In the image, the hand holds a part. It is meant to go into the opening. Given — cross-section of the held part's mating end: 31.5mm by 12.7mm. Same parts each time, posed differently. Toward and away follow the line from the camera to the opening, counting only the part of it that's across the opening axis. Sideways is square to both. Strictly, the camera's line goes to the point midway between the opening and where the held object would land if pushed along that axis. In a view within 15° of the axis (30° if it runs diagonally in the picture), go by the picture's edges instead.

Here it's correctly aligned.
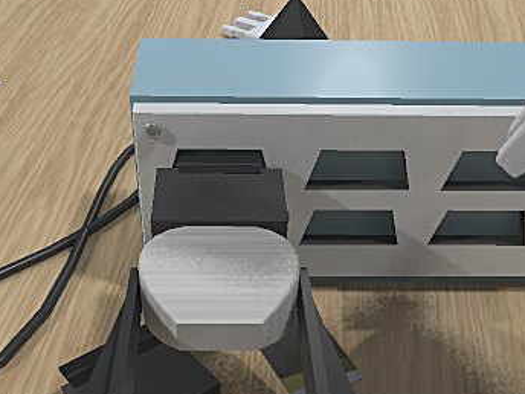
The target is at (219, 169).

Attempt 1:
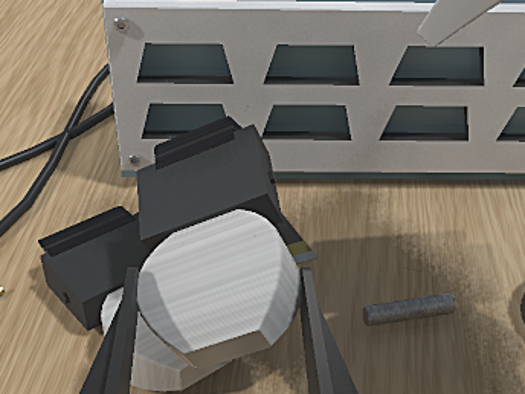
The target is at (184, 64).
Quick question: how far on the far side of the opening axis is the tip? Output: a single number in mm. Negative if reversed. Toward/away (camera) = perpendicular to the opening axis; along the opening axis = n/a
+1.9

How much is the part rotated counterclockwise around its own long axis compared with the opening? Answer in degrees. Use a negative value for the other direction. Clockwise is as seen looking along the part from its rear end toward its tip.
+24.0

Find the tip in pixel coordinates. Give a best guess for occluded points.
(200, 144)

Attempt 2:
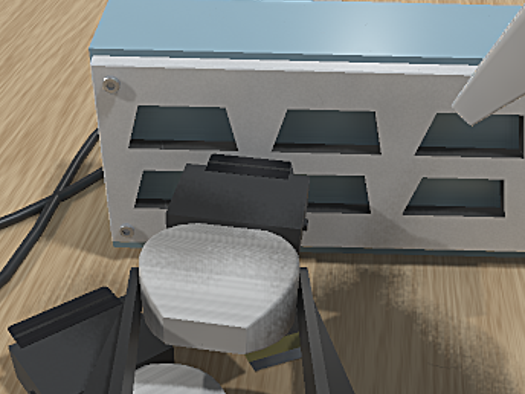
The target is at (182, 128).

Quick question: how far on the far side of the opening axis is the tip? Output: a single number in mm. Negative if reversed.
+11.7

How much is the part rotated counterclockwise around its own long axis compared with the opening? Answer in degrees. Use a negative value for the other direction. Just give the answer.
0.0

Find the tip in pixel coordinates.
(250, 174)

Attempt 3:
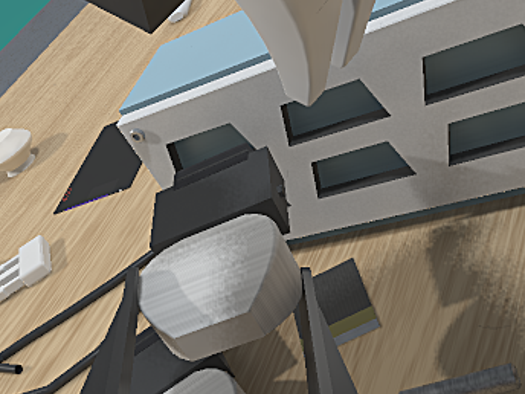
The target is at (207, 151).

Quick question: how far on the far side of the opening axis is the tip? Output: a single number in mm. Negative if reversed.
-6.9

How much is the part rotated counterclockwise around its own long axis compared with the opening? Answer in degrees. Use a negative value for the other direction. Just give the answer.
-3.5

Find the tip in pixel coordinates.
(219, 173)

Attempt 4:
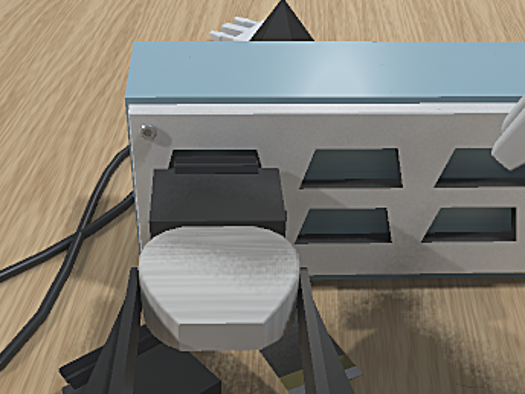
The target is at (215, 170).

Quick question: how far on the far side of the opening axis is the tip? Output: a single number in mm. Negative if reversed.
-0.7

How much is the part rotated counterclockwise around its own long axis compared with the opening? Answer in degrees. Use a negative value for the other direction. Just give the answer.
0.0

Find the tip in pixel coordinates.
(216, 173)

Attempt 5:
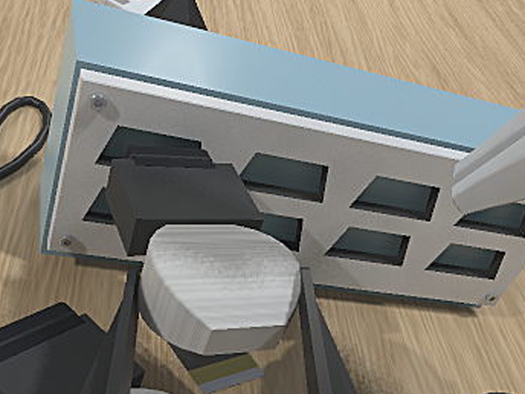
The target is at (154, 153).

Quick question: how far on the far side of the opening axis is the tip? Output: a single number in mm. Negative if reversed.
+1.0

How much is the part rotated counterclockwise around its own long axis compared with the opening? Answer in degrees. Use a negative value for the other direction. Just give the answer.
+2.4

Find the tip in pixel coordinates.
(162, 164)

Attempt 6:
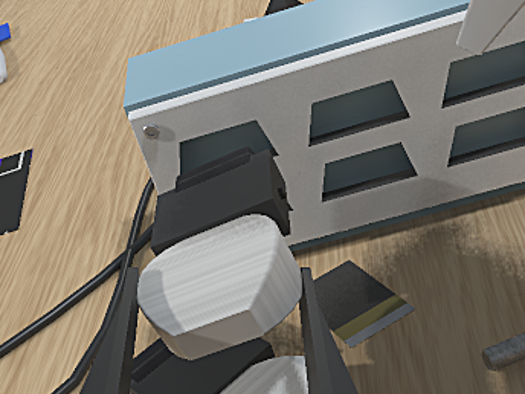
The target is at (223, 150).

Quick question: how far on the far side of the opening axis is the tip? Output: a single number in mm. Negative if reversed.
+1.1

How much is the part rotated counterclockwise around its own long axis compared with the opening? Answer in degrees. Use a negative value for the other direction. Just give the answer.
+10.0

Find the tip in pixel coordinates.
(221, 176)

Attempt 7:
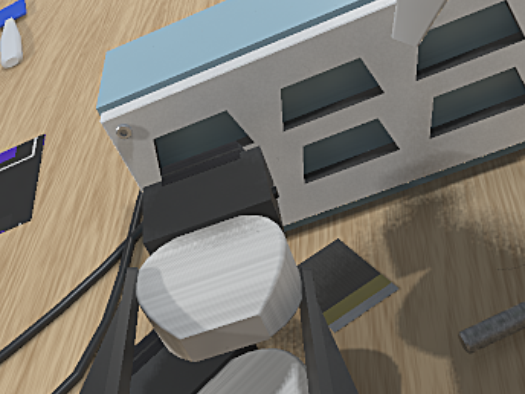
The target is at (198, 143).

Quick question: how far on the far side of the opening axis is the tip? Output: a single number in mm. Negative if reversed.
-1.1

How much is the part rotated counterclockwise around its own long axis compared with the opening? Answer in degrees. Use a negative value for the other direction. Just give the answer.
-2.2

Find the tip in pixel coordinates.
(206, 169)
